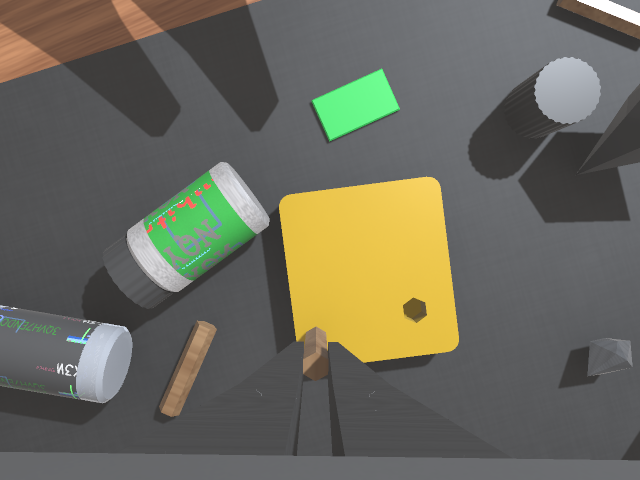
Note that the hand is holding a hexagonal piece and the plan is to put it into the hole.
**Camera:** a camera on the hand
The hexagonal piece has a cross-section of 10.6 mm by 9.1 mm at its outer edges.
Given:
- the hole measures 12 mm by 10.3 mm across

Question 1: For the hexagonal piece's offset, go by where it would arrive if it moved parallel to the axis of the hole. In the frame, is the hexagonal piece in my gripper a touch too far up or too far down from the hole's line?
down
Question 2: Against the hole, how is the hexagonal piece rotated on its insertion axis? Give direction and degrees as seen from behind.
Clockwise 8°
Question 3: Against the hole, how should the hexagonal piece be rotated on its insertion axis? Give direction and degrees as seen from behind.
Anticlockwise 8°
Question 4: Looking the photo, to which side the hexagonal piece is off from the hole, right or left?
Left
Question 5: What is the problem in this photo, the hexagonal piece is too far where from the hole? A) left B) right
A
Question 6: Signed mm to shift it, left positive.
-45.2 mm
